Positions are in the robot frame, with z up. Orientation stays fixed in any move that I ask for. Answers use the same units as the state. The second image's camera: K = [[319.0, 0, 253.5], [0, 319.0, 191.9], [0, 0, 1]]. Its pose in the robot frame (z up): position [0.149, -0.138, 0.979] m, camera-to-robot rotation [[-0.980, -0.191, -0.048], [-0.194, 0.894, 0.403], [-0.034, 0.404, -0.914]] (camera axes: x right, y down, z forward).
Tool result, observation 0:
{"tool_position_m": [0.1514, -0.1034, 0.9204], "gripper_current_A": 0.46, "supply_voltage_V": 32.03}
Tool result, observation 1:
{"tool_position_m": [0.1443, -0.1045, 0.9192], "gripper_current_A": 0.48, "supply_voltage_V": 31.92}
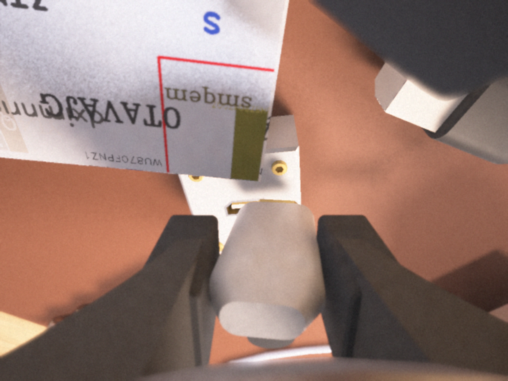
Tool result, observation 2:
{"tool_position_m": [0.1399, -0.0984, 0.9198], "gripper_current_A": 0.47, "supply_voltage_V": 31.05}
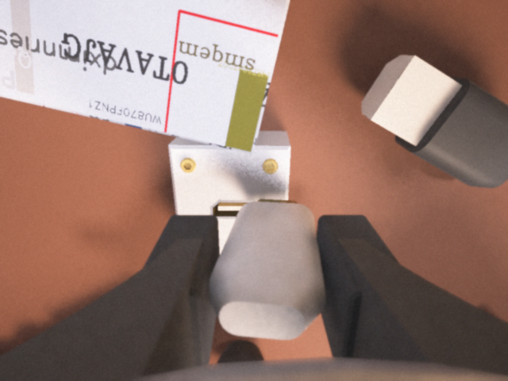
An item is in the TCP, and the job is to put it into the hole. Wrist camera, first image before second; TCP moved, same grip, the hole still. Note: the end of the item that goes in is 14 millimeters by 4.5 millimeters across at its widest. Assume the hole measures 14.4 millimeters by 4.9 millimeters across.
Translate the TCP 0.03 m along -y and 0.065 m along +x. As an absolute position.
[0.2049, -0.1284, 0.9198]
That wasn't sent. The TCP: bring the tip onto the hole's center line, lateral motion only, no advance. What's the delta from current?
[0.0114, 0.0050, 0.0000]
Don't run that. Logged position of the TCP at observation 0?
[0.1514, -0.1034, 0.9204]
